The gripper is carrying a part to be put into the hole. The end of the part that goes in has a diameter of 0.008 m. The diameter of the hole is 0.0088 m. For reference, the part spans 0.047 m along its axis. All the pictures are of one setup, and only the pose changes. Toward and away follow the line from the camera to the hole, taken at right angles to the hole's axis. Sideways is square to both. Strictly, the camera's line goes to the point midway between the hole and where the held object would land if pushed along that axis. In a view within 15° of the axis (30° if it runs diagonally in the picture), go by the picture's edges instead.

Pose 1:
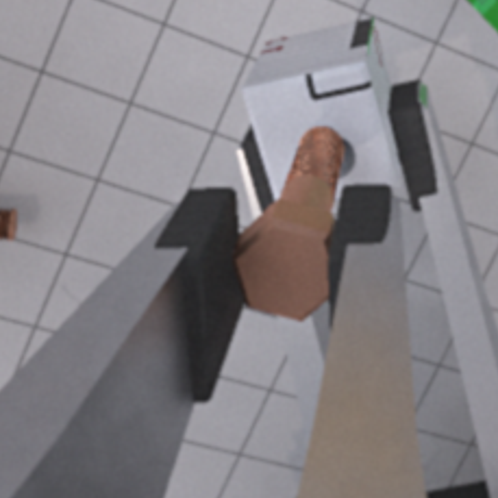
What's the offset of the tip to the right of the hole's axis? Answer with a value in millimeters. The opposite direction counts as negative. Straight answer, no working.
-2.0

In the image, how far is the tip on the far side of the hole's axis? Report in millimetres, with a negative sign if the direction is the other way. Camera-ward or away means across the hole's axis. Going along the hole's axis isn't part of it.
-2.8

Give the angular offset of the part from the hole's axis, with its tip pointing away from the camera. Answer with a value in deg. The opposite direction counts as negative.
4
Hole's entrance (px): (330, 157)
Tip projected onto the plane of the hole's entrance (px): (323, 140)

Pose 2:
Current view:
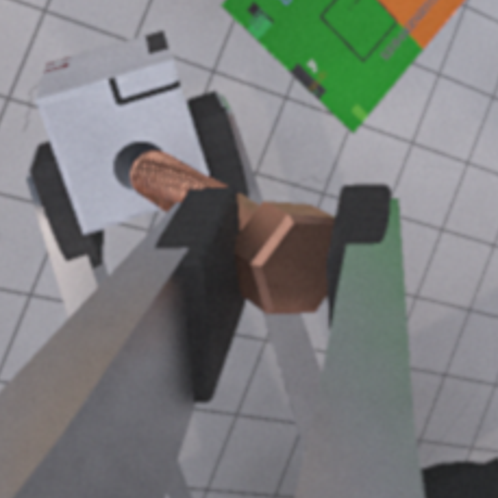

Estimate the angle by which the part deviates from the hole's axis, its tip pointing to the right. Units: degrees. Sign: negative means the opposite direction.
-20

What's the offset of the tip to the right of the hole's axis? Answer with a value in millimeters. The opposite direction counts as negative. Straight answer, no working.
1.8

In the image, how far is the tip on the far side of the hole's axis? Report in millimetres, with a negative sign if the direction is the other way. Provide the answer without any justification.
0.1

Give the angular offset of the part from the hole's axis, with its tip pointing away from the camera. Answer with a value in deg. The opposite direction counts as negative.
0
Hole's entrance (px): (140, 166)
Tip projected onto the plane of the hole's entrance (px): (152, 165)

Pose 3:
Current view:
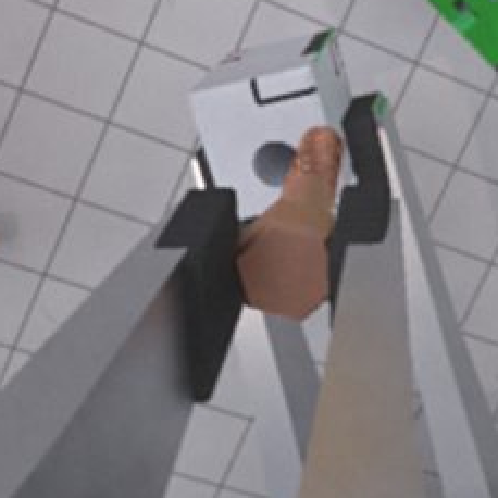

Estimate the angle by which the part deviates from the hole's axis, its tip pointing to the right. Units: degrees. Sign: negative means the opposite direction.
-3

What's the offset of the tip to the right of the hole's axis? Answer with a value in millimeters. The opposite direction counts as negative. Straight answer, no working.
5.5

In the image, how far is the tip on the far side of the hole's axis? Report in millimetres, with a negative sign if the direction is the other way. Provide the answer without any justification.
-6.8

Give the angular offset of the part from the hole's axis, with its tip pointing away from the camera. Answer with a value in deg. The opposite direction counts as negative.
3
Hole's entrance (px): (277, 164)
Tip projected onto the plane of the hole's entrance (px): (322, 145)

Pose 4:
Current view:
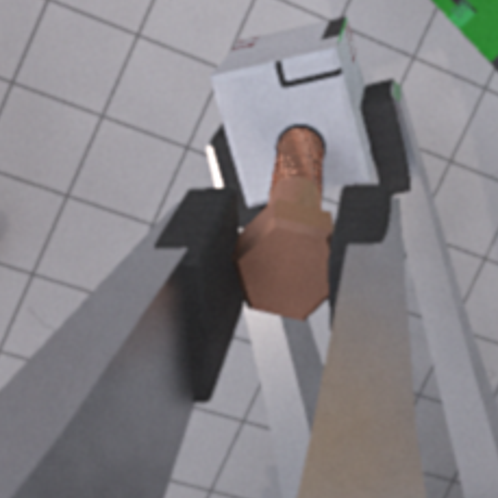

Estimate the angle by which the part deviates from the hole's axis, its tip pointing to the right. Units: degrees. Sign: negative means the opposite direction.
-4

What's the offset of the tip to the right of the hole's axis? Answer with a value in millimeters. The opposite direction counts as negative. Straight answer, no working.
-0.1

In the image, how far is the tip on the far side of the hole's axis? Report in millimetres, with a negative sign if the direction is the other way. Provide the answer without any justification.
0.1

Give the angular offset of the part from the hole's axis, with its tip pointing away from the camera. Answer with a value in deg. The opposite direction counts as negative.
2
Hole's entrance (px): (300, 147)
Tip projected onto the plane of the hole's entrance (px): (300, 148)

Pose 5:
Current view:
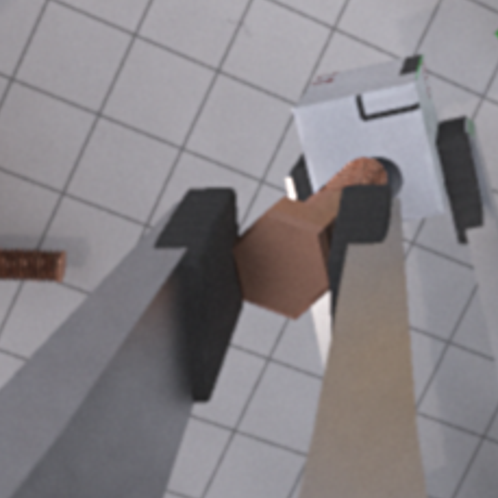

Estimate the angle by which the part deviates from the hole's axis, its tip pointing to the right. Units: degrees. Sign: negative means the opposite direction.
7

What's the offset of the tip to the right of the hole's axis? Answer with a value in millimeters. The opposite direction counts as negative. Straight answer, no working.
-2.3

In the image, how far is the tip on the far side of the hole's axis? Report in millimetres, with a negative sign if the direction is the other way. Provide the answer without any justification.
-1.0

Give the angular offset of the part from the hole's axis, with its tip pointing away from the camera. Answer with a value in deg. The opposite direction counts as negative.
3
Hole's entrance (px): (378, 180)
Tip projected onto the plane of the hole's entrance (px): (367, 171)

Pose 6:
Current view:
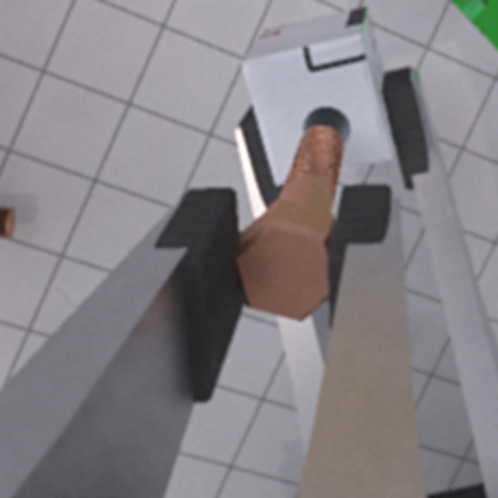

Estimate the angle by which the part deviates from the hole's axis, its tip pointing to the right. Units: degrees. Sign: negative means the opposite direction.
0

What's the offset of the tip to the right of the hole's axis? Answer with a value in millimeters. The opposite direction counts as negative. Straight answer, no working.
0.0

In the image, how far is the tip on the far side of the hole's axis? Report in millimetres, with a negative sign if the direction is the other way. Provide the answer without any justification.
0.0

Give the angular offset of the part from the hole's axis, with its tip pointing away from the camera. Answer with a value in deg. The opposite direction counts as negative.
0
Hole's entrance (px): (326, 129)
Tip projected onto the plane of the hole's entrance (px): (326, 129)

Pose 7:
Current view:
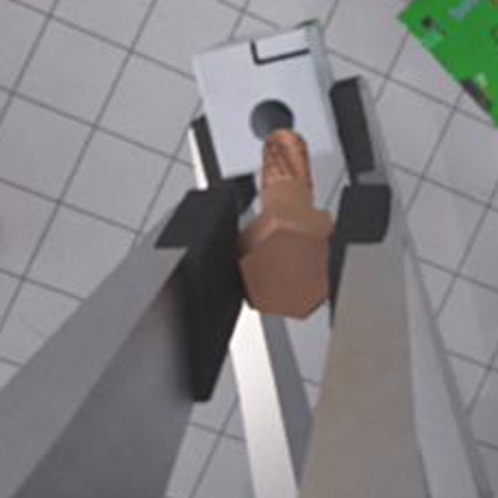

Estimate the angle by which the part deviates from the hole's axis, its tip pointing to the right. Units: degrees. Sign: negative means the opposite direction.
-8

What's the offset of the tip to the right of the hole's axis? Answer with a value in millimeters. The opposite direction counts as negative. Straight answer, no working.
4.8

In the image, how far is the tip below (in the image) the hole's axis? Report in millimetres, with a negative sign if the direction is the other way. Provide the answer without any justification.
1.6

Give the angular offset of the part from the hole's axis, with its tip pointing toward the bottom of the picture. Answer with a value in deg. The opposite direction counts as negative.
-6
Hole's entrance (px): (271, 121)
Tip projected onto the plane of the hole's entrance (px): (297, 129)

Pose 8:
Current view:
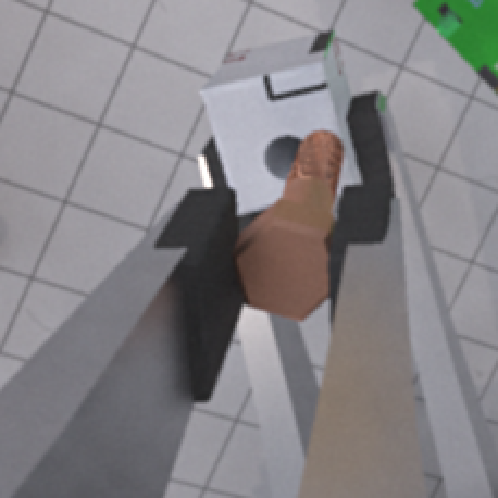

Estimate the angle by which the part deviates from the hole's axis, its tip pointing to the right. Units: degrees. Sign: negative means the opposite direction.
0

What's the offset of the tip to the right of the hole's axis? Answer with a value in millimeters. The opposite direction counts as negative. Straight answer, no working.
5.3

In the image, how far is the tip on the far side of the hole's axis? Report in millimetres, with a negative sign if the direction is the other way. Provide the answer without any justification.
-5.6

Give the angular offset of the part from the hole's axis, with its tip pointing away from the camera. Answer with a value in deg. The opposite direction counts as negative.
1
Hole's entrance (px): (288, 158)
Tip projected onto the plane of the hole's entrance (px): (325, 138)
